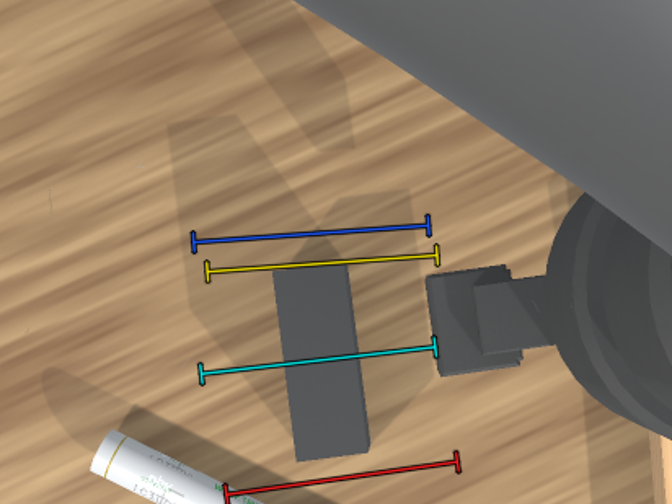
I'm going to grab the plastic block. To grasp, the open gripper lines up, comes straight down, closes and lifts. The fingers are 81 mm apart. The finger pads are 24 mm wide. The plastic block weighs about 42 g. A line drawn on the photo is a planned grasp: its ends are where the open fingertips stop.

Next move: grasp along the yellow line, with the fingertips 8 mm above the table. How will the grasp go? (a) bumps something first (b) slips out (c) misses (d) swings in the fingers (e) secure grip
e
